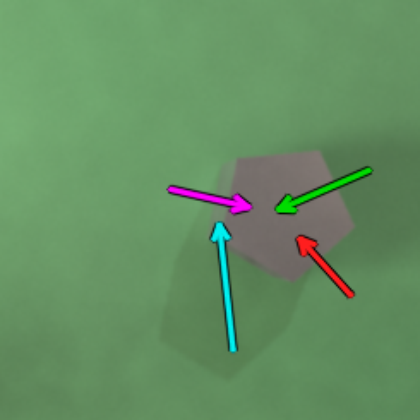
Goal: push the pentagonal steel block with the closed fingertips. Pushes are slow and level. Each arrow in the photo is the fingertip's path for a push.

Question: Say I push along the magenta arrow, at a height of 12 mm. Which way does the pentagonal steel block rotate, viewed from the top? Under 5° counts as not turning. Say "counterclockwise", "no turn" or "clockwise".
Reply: no turn
